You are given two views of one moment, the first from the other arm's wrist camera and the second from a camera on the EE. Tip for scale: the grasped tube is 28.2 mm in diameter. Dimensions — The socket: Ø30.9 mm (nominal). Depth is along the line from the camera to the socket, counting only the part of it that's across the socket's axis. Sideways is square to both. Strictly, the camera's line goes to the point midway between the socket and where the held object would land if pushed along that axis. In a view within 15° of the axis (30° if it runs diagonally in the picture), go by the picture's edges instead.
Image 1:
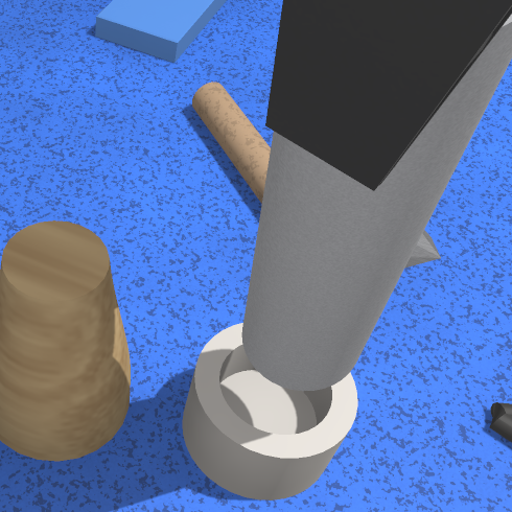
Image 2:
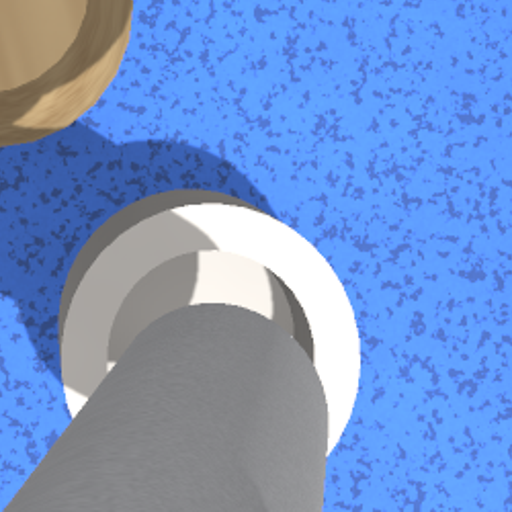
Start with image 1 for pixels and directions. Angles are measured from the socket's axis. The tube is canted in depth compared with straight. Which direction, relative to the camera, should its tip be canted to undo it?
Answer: Toward the camera
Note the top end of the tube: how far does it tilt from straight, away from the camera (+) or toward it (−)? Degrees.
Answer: -13.3°
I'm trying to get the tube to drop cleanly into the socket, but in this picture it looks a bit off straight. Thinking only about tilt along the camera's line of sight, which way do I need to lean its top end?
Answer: Away from the camera
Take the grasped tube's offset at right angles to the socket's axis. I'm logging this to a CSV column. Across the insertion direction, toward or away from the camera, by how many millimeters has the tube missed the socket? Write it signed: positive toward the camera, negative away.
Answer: 3.1
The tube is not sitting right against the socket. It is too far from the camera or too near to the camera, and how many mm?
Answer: Too near to the camera, by 3.1 mm.
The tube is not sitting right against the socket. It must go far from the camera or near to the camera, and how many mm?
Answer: Far from the camera, by 3.1 mm.
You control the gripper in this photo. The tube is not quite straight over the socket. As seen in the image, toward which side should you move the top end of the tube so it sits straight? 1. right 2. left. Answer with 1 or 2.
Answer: 1
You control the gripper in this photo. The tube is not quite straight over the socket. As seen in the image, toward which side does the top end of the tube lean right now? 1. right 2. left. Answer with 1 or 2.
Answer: 2
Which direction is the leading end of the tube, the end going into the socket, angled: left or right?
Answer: right
